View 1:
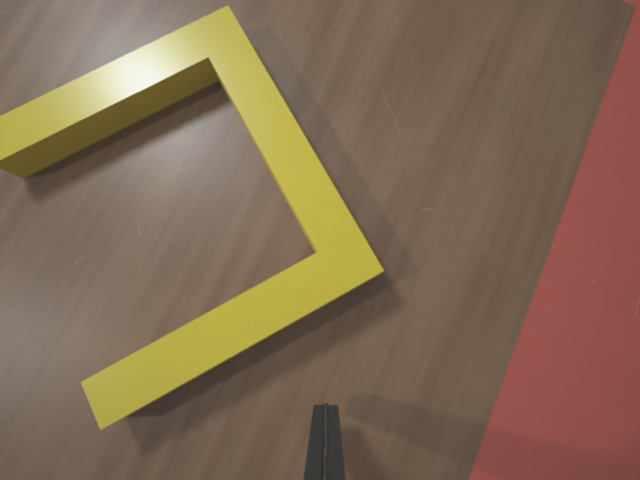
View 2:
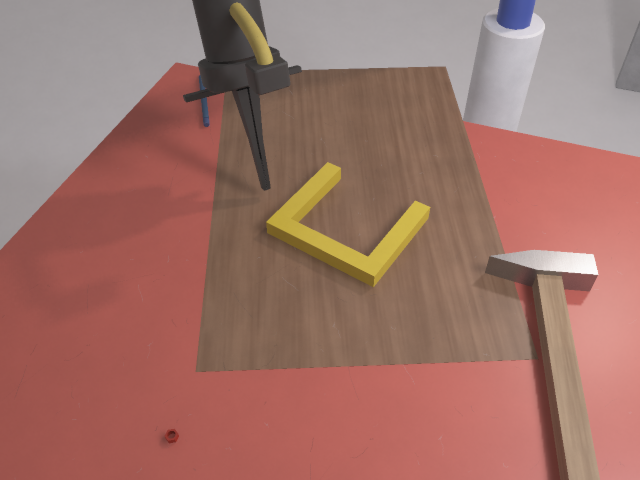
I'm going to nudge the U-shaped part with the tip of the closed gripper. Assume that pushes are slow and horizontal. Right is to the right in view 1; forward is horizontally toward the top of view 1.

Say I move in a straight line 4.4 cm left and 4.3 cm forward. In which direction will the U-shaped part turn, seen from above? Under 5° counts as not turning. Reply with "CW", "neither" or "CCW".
CW
